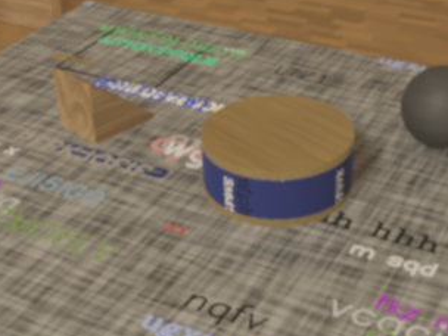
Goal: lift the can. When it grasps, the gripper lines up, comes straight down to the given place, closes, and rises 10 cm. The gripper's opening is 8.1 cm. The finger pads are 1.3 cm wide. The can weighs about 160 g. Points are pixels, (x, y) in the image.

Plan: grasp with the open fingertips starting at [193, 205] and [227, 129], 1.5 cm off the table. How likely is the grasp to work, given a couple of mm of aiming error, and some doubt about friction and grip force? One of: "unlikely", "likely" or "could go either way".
unlikely
